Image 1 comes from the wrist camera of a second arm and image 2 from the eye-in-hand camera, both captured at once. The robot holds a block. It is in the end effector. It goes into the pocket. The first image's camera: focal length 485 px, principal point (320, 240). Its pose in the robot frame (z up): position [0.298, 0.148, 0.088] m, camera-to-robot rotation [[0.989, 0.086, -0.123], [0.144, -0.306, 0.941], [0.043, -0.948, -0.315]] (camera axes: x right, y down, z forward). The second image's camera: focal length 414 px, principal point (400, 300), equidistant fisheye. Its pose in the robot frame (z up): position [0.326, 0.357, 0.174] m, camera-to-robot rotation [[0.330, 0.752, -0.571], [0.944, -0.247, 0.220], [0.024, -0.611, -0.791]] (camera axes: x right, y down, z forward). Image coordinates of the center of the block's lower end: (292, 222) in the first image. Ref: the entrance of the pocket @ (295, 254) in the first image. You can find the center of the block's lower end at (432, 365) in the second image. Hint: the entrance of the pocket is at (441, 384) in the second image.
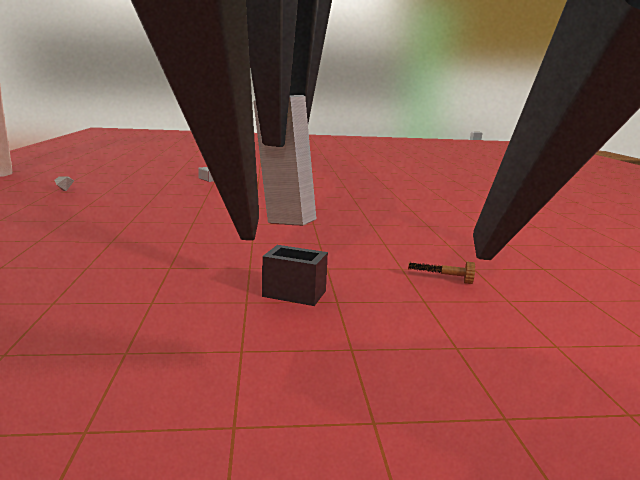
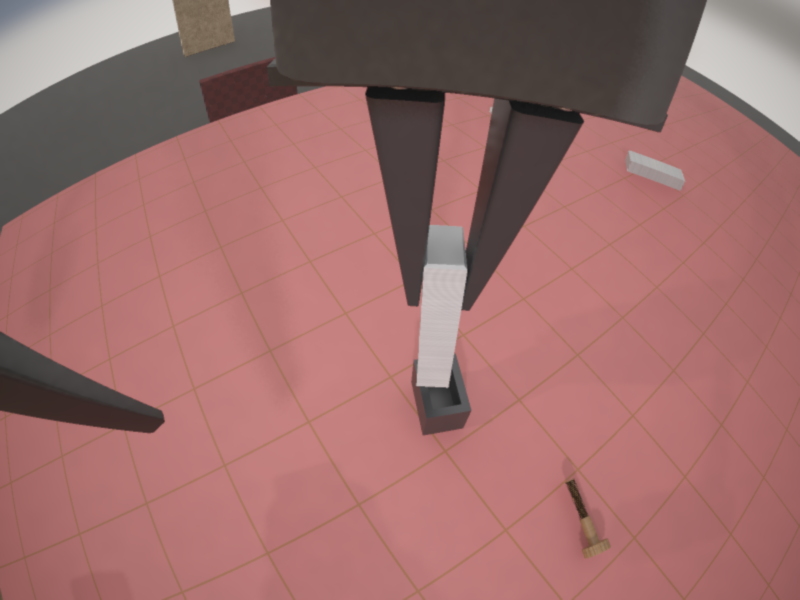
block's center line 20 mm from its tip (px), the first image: (288, 186)
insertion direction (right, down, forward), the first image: [-0.04, 0.95, 0.31]
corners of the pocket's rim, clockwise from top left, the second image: (422, 365), (450, 361), (461, 404), (433, 409)
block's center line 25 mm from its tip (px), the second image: (436, 328)
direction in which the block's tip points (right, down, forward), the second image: [-0.01, 0.71, 0.70]
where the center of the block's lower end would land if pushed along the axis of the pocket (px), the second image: (428, 386)
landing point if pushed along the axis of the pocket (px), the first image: (291, 257)
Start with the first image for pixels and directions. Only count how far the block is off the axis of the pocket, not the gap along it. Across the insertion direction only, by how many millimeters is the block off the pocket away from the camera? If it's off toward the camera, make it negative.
-6.1 mm
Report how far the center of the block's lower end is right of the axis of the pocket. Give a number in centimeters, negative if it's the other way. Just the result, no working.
-0.25
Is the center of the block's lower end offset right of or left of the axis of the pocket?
left
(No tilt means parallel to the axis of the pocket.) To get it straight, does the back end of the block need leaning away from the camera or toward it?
Toward the camera
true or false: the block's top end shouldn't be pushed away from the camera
true
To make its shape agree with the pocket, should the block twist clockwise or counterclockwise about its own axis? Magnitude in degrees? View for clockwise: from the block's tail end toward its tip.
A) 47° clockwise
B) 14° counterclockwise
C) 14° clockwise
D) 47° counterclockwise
B
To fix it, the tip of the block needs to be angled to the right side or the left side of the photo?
It needs to be angled to the left side.
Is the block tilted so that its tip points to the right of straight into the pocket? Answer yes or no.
yes
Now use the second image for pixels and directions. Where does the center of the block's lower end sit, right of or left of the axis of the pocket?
left
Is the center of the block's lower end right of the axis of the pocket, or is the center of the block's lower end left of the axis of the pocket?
left
